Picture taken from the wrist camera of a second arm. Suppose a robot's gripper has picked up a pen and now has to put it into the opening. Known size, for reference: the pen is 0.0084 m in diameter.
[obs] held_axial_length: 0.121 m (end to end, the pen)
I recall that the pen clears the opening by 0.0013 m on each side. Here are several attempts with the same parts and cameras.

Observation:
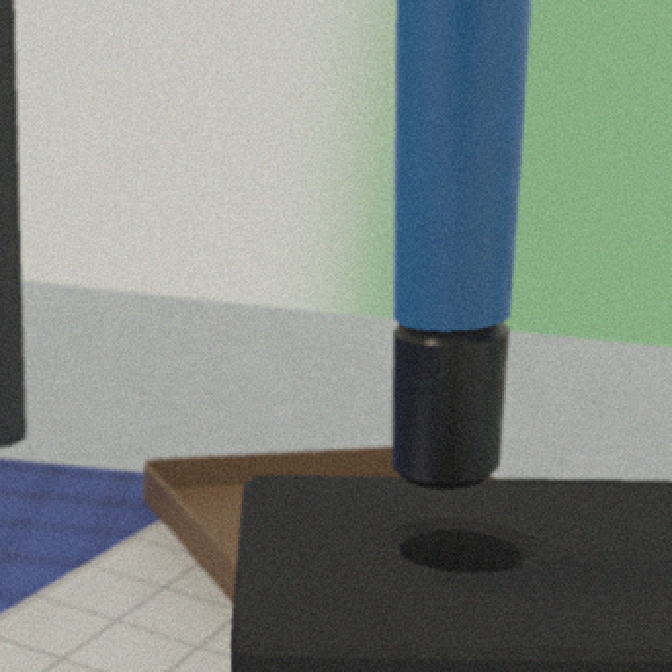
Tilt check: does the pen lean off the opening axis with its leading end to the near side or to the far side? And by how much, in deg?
Far side, 3°
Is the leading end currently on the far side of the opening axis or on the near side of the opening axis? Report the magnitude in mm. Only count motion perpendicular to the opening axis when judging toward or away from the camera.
Near side, 7.1 mm
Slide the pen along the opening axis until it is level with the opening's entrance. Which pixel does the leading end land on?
(434, 574)

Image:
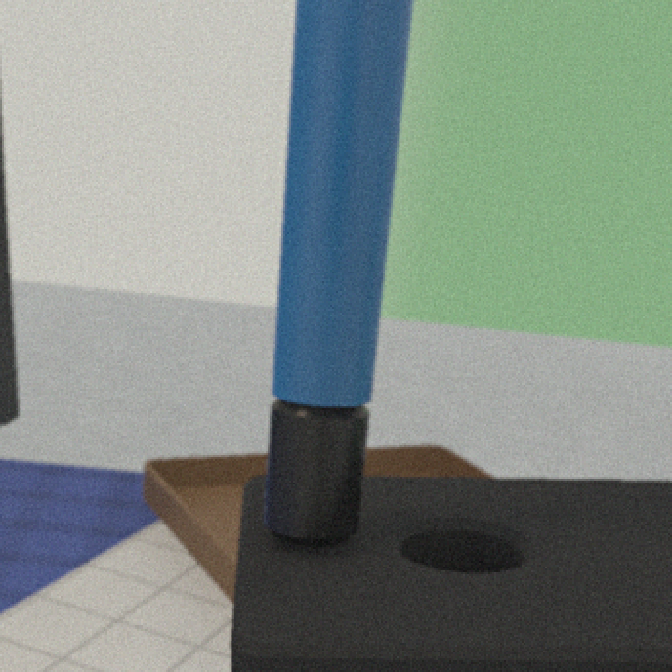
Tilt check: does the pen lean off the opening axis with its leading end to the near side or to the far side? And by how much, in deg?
Near side, 5°
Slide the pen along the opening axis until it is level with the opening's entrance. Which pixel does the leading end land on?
(309, 540)

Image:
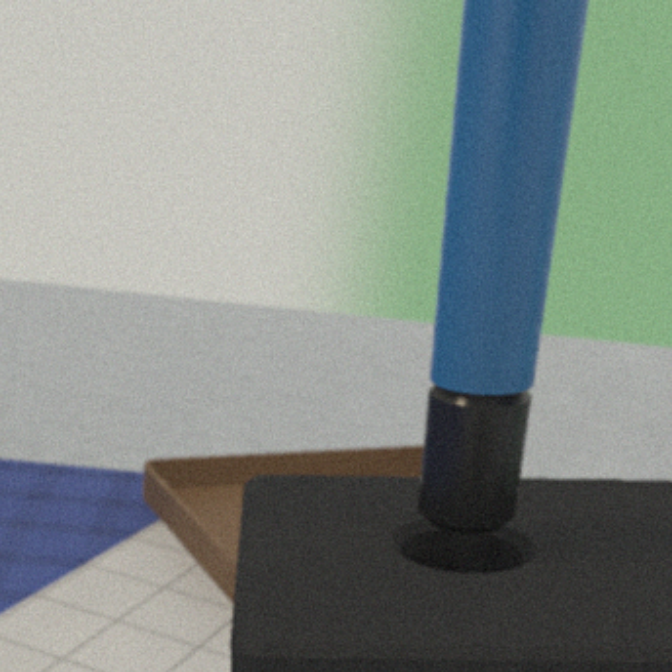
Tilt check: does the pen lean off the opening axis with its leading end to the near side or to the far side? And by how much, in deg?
0°
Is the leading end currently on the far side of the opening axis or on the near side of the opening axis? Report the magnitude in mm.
0.0 mm
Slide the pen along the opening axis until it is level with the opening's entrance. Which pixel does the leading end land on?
(462, 543)

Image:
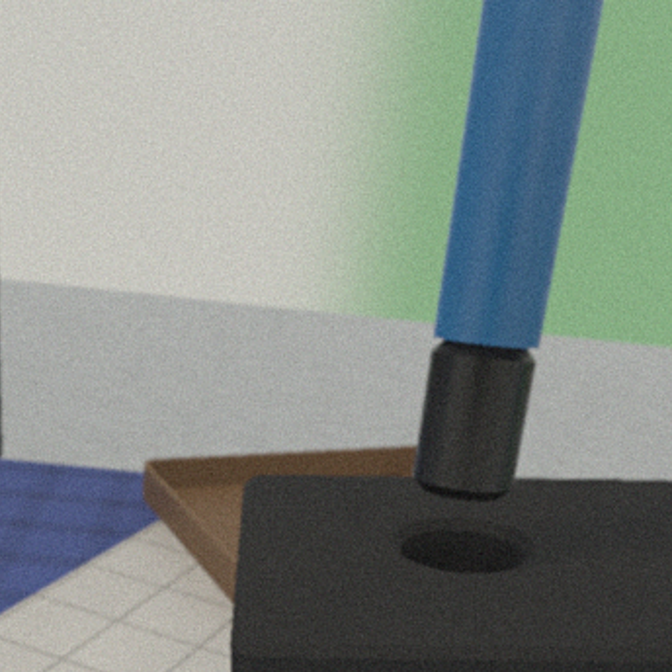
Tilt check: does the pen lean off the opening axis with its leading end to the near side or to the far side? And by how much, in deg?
Near side, 10°
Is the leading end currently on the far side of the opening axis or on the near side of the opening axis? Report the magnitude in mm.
Near side, 2.3 mm
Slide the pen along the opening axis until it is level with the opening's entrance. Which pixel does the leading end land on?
(453, 553)

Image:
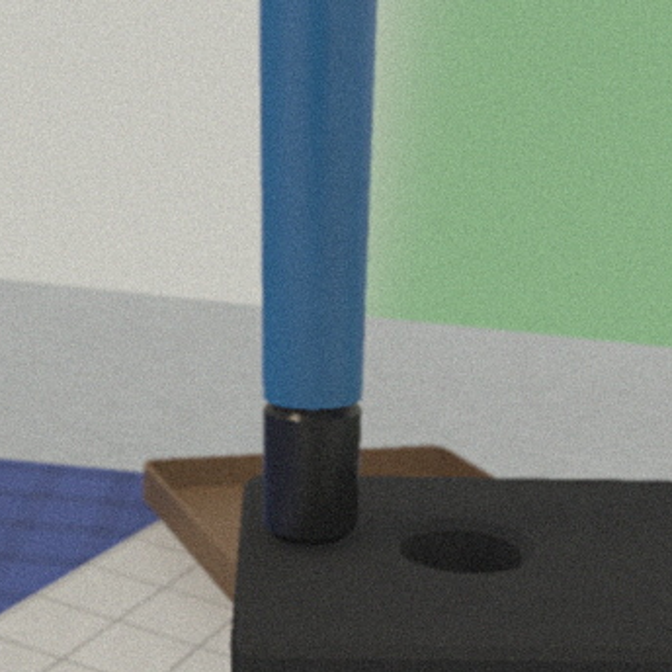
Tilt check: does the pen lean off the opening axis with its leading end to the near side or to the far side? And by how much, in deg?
Near side, 2°
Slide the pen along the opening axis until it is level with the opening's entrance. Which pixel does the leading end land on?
(310, 535)

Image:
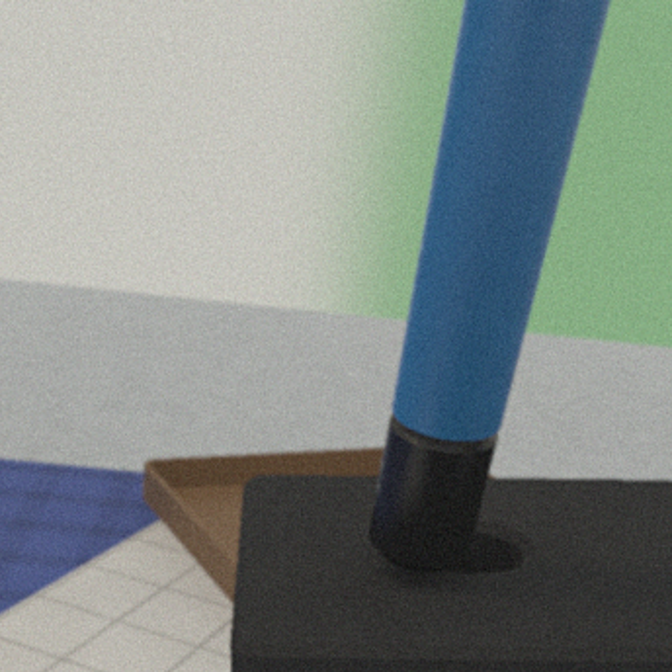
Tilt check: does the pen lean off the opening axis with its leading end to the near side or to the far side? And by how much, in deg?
Far side, 8°
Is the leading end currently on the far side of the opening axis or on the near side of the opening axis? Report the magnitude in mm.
Near side, 6.3 mm
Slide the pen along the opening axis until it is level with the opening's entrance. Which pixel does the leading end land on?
(415, 568)

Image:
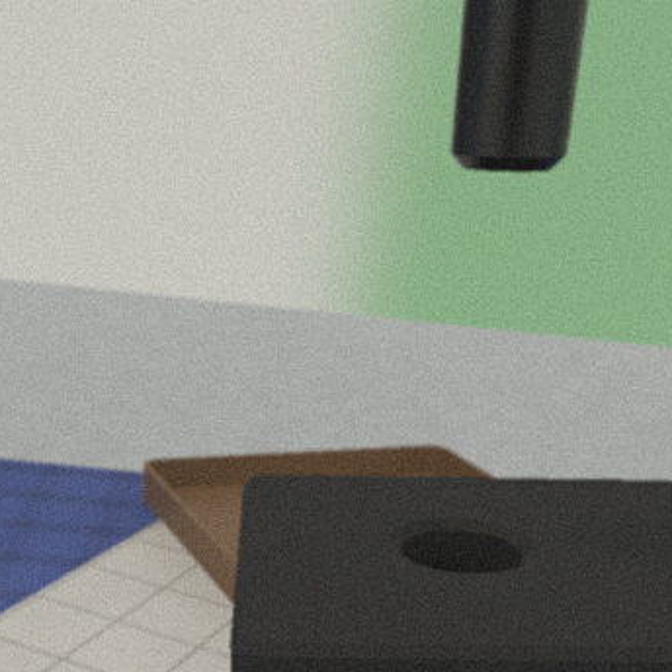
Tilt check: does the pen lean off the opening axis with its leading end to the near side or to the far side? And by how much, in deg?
0°
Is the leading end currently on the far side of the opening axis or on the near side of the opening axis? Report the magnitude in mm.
Near side, 0.3 mm
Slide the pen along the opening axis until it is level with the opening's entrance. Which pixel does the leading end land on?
(462, 545)

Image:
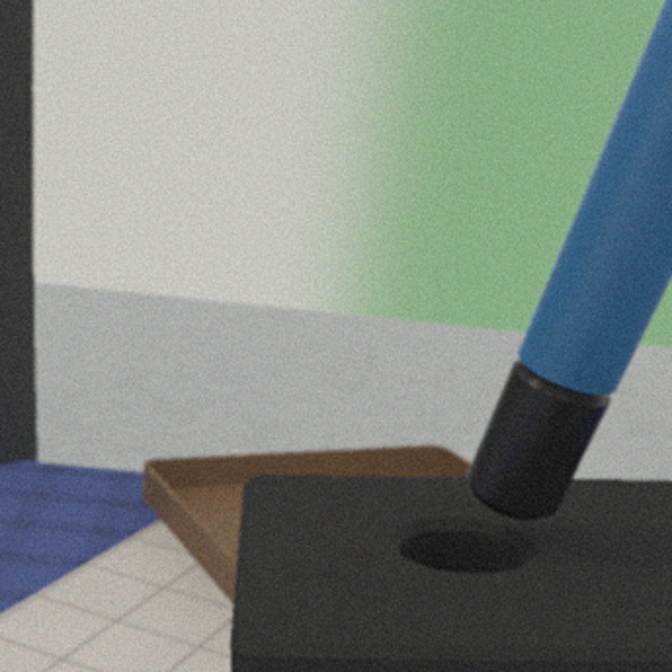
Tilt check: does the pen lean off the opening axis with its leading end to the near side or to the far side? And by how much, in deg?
Far side, 5°
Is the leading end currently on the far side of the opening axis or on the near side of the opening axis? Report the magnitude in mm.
Far side, 1.4 mm
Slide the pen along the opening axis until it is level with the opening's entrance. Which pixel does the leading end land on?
(502, 541)
